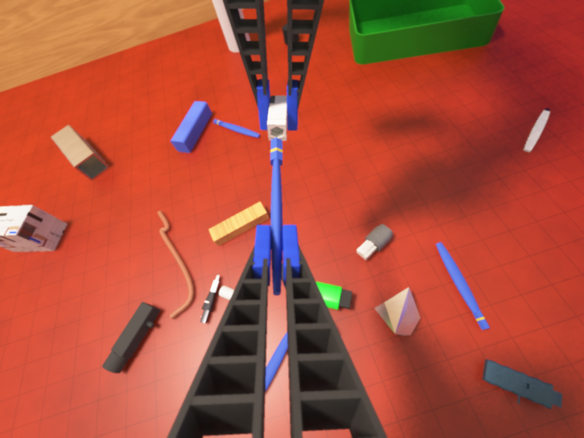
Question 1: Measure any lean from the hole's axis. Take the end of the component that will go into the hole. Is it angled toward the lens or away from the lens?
Toward the lens
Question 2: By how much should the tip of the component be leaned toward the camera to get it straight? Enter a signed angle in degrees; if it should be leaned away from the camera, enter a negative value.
-2°
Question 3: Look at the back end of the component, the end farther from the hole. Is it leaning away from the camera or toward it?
Away
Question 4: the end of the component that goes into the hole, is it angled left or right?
left
